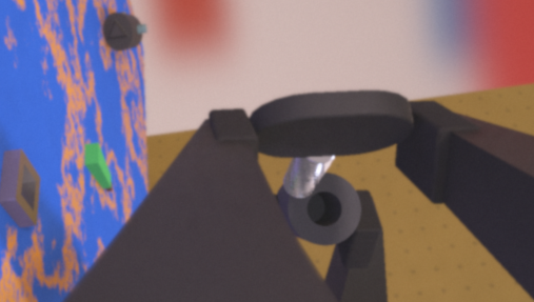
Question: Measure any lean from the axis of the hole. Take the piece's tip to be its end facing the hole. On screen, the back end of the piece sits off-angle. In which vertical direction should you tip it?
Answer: Down

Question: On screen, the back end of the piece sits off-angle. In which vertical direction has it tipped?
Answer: Up

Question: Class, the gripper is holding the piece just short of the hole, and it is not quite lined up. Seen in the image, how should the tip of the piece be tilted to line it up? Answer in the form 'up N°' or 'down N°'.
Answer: up 16.4°

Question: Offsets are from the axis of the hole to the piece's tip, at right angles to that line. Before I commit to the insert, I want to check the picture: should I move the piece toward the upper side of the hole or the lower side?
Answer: Move it toward the lower side in the picture.

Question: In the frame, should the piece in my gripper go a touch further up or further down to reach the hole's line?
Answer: down

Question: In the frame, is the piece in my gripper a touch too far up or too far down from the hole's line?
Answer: up

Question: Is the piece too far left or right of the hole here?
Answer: left

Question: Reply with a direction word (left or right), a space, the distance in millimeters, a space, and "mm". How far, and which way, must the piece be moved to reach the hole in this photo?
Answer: right 7 mm

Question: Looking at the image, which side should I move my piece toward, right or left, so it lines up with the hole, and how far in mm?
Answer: Right, 7 mm
